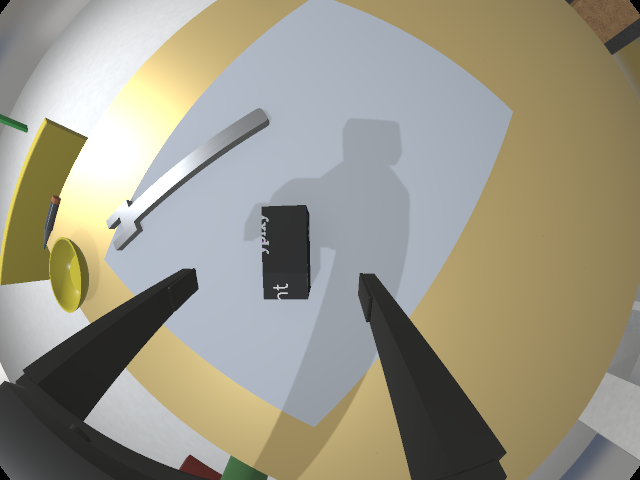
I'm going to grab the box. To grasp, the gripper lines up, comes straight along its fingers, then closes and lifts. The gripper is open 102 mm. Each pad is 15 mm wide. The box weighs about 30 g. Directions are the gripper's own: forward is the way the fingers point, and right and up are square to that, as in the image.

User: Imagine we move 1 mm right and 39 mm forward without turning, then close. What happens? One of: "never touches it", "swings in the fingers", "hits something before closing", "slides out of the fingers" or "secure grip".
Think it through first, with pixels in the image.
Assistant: Open fingertips: (220, 259) and (351, 262)
Their height above the table: 50 mm
Way in: clear.
The fingers overlap it by 3 mm from their tips.
Width at the pads: 33 mm
Once gripped, the pads press on it head-on.
Weight: about 30 g
Center of mass: (288, 251)
The pads can hold that.
Answer: secure grip

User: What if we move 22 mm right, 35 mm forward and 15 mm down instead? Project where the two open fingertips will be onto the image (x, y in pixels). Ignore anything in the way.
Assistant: (246, 280) and (379, 283)

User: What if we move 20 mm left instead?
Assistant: (172, 276) and (324, 283)

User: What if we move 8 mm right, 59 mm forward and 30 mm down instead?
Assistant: (239, 284) and (355, 287)

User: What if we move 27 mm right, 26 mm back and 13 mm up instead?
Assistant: (216, 277) and (420, 279)
